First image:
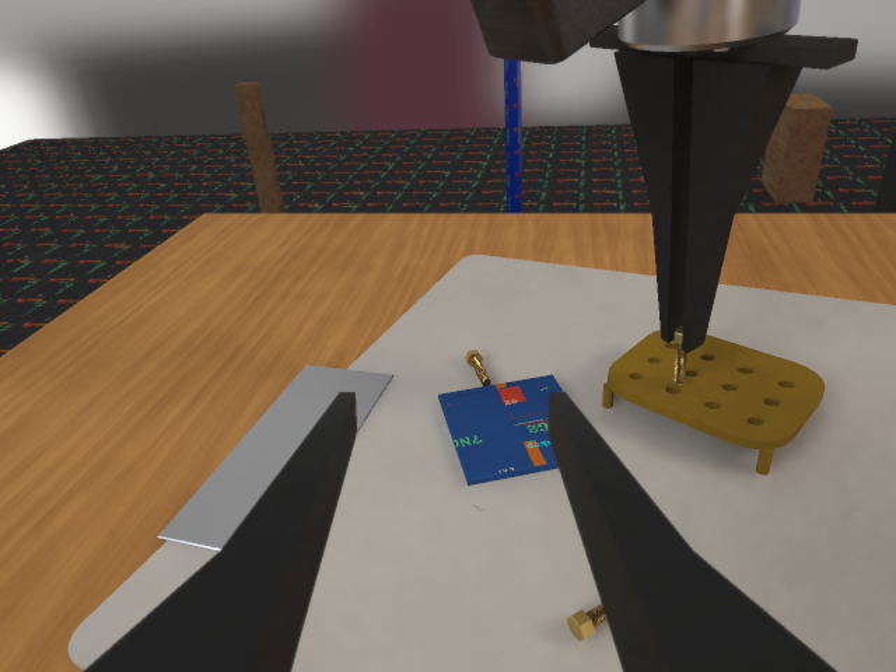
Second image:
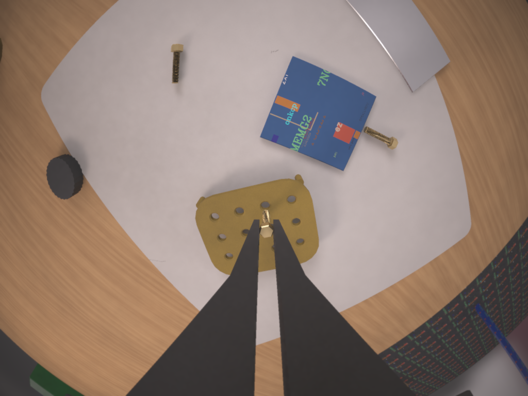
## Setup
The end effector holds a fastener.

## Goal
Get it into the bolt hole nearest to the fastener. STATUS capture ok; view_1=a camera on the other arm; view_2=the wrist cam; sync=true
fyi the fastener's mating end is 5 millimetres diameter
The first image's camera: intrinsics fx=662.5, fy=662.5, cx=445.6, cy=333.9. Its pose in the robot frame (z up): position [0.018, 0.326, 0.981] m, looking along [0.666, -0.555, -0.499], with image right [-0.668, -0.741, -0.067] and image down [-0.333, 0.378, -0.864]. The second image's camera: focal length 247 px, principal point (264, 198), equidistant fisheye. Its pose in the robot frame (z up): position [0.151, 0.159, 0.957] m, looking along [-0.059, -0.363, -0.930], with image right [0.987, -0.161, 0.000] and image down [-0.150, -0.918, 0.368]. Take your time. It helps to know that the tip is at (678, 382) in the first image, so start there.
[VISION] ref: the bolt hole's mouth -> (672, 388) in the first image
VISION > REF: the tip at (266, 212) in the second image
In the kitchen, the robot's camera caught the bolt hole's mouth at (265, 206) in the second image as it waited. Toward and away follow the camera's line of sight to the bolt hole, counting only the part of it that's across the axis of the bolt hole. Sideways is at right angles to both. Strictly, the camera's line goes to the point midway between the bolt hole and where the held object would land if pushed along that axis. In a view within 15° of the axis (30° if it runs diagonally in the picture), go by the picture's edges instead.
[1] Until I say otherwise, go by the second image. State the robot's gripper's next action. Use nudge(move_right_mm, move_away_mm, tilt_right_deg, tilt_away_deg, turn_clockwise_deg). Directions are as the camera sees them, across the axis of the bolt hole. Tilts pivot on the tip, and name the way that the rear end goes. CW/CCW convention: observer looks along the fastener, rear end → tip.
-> nudge(-0.3, -4.2, 0, 1, 0)
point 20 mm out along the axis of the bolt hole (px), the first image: (677, 351)
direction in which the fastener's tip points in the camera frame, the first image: [0.09, 0.86, 0.51]
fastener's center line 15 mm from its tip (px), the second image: (266, 222)
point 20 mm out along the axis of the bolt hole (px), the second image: (265, 219)
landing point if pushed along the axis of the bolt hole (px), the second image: (266, 211)
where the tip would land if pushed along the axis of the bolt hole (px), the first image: (678, 385)
